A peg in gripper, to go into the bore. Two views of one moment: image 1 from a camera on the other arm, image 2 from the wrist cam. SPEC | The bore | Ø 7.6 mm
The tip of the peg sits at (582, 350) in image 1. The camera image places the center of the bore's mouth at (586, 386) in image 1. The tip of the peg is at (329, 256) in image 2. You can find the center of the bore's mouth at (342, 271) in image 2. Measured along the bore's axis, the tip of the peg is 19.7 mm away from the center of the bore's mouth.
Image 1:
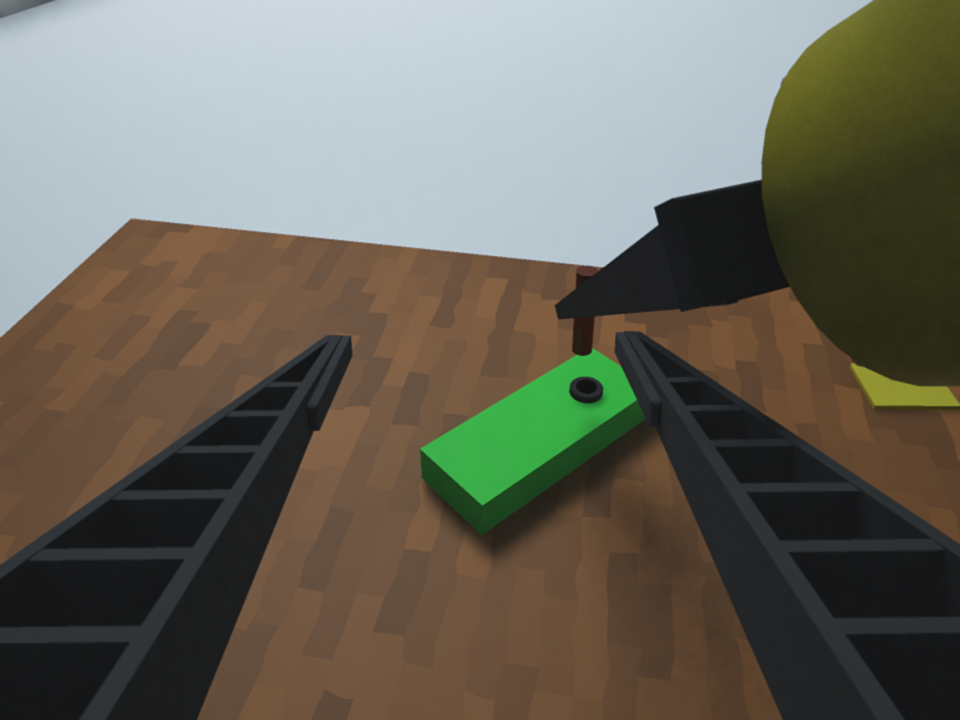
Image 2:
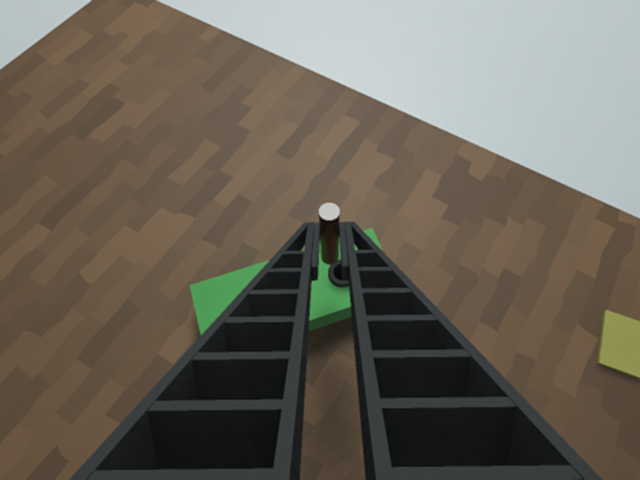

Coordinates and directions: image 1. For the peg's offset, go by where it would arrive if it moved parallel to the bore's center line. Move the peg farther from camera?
Yes

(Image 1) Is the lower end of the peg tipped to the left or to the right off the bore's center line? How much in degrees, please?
2.5° right

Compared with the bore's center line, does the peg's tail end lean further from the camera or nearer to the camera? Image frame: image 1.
Further

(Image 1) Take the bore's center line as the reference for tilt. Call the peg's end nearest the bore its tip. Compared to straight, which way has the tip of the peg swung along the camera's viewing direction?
Toward the camera
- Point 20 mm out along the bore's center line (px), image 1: (592, 341)
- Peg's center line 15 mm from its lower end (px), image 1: (584, 311)
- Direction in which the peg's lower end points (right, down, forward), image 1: [0.02, 0.82, 0.58]
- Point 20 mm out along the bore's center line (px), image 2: (343, 250)
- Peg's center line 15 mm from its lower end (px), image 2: (329, 235)
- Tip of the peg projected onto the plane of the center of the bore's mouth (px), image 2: (329, 277)
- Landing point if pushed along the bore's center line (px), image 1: (576, 394)

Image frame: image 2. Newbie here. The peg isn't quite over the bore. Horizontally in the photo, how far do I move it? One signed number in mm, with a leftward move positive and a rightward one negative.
-5.0 mm

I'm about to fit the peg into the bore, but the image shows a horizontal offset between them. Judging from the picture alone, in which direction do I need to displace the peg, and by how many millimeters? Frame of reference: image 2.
Right, 5.0 mm.
